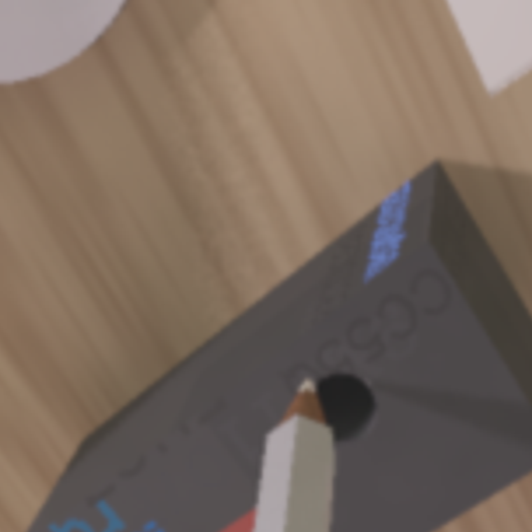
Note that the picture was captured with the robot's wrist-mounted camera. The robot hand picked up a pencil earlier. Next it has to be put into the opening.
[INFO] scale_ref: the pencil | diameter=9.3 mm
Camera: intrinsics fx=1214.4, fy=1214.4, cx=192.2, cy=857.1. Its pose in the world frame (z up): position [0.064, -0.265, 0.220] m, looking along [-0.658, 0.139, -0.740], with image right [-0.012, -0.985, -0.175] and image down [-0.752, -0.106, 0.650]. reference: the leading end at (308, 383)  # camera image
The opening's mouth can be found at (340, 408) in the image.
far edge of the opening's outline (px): (332, 441)
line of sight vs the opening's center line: 21°
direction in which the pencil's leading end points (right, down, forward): [0.12, -0.75, 0.65]
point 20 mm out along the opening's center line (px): (327, 467)
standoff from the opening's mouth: 4.1 mm
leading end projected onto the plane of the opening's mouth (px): (311, 372)
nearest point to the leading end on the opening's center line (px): (338, 420)

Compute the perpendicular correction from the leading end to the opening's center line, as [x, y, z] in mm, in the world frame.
[-4.8, -4.4, 0.0]

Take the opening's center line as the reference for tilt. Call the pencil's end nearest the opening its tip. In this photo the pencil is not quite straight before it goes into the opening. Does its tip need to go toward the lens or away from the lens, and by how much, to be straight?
Away from the lens, 7°

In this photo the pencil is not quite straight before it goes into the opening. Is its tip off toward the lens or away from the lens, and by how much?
Toward the lens, 7°

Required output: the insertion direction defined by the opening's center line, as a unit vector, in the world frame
[0.00, 0.00, -1.00]

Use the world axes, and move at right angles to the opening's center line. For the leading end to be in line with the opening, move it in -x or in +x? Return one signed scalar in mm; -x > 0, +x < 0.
4.8

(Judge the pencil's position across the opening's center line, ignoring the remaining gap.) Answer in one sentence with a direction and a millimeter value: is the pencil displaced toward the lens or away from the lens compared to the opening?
It is displaced 3.9 mm toward the lens.

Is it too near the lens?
Yes

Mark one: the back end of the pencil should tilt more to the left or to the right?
left
